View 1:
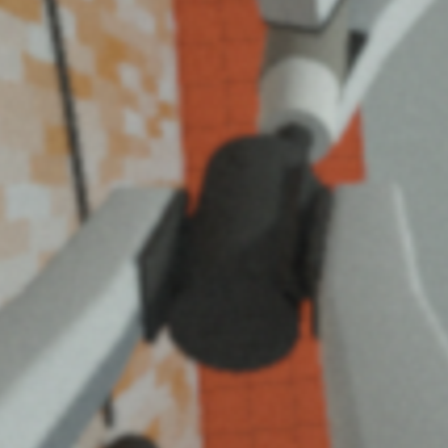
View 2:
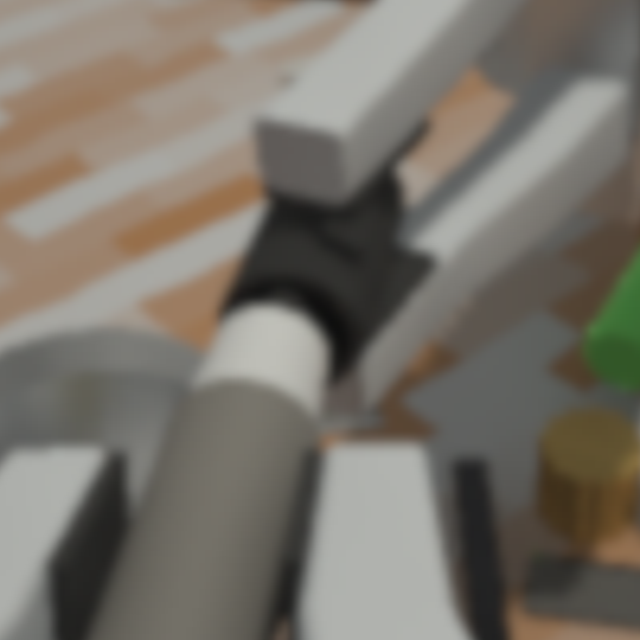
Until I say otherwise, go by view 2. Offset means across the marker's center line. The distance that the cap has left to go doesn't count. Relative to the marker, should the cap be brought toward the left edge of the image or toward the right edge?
It should be brought toward the left edge.

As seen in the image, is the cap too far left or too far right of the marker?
Too far right

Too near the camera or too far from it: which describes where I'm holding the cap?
Too far from it.

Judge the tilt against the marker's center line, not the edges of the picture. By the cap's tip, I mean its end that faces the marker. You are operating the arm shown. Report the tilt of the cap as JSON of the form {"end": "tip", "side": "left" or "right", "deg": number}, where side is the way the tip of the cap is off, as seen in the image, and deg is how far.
{"end": "tip", "side": "left", "deg": 3}

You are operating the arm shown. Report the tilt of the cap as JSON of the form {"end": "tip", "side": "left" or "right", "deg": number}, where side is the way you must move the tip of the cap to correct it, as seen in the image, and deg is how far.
{"end": "tip", "side": "right", "deg": 3}
